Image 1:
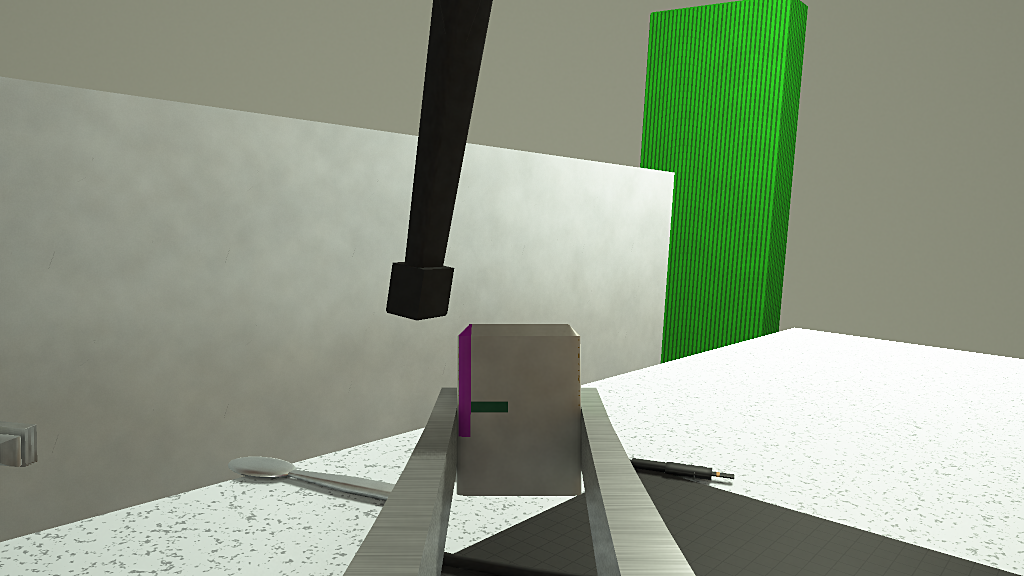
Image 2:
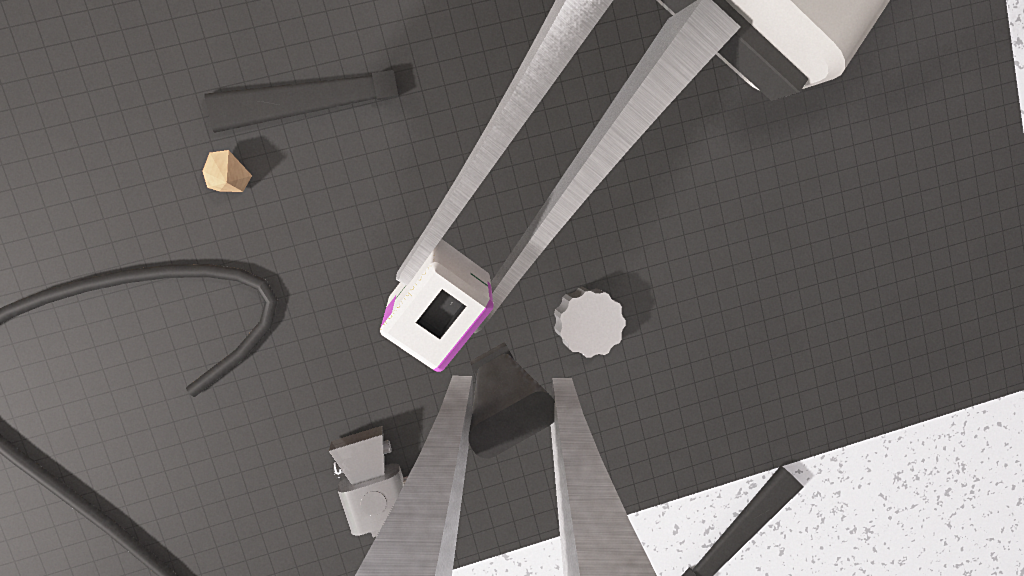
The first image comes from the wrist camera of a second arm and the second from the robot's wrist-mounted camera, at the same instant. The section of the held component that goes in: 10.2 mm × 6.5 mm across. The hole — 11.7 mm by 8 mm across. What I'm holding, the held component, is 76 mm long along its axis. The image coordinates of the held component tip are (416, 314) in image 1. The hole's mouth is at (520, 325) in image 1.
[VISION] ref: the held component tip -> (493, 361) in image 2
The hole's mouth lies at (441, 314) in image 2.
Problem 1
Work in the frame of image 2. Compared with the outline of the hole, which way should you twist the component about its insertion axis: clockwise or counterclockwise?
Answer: Twist it counterclockwise.

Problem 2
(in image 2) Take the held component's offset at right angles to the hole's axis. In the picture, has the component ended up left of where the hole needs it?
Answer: No

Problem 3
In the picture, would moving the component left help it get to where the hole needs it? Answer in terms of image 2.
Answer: Yes

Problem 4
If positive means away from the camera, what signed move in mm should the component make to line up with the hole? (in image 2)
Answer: -12.9 mm

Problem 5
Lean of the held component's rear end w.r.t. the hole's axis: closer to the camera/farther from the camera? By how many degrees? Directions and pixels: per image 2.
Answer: 16 degrees closer

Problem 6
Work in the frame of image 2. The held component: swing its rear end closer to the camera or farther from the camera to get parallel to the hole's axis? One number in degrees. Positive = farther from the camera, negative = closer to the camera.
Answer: +16

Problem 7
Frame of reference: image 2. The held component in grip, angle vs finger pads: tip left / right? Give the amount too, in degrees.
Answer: 4 degrees left

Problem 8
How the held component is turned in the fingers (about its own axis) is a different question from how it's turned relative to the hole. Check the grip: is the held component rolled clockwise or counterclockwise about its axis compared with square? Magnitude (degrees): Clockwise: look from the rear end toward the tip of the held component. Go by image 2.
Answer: 30 degrees counterclockwise

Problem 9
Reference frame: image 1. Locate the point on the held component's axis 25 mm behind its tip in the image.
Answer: (437, 175)

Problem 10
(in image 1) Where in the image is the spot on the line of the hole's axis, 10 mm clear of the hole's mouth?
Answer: (520, 269)

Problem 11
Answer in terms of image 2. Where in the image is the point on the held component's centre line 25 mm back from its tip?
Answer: (498, 376)

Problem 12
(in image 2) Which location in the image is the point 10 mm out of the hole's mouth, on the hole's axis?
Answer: (440, 328)

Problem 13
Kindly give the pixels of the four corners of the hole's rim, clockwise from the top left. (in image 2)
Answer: (442, 288), (466, 306), (439, 339), (415, 322)

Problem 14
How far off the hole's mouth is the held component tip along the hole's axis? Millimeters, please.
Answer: 2.1 mm

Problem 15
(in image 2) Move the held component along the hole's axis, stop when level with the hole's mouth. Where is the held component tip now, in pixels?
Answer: (493, 358)

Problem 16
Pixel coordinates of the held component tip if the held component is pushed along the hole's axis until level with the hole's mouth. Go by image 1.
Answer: (416, 326)
